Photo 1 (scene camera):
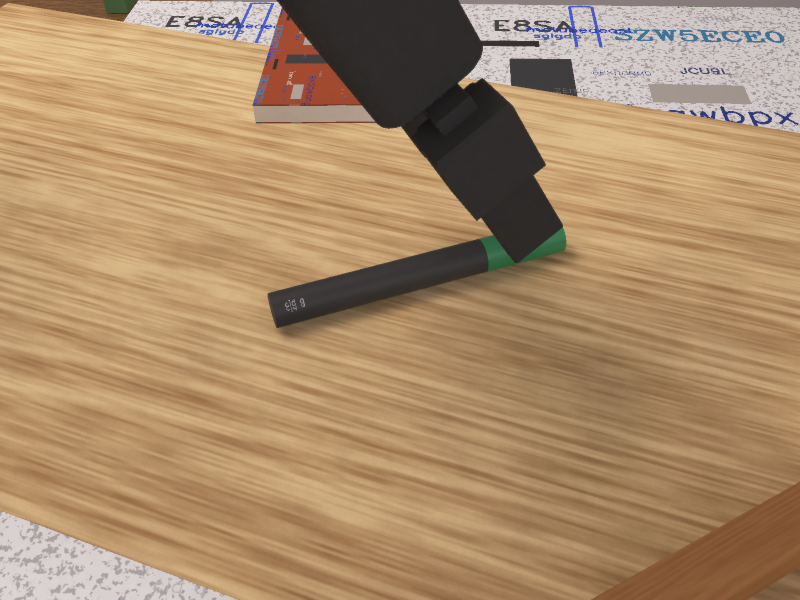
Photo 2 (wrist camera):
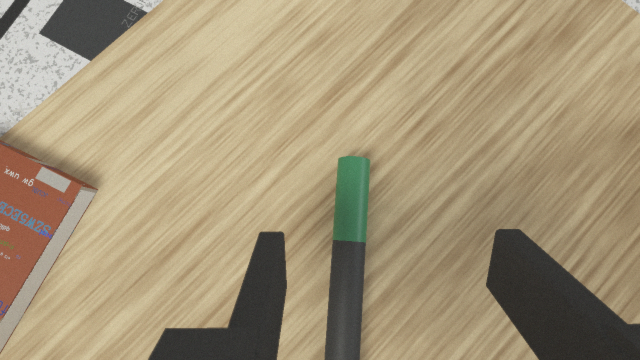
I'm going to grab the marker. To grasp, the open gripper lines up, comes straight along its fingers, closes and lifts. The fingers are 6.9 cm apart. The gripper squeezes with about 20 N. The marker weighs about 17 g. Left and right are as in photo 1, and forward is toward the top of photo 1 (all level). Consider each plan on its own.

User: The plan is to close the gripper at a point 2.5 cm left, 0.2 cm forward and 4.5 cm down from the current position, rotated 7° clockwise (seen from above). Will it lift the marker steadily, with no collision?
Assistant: Yes.

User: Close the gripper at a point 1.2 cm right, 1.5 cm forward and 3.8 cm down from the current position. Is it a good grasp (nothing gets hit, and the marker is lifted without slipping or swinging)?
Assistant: No.

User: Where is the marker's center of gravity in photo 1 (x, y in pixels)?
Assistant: (422, 271)

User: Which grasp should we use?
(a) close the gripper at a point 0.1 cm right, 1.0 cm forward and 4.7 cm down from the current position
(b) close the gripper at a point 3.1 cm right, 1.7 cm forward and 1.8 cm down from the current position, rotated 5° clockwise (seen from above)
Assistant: (a)

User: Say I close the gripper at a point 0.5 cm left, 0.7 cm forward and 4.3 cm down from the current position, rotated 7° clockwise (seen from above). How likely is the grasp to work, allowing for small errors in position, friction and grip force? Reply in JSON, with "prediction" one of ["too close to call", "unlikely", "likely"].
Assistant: {"prediction": "likely"}

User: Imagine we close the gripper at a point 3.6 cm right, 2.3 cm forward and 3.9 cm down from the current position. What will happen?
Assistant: It slips out of the fingers as they lift.

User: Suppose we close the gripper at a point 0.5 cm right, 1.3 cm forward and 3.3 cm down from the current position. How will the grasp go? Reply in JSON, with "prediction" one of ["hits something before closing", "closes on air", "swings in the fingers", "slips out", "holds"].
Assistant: {"prediction": "closes on air"}

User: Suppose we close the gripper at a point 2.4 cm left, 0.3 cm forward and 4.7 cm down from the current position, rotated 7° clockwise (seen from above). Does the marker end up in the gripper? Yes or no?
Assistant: Yes

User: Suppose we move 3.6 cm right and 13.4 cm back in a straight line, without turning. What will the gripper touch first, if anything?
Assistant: Nothing

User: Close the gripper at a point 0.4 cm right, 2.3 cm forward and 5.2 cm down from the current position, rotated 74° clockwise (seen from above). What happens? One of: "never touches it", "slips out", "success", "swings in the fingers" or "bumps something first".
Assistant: bumps something first
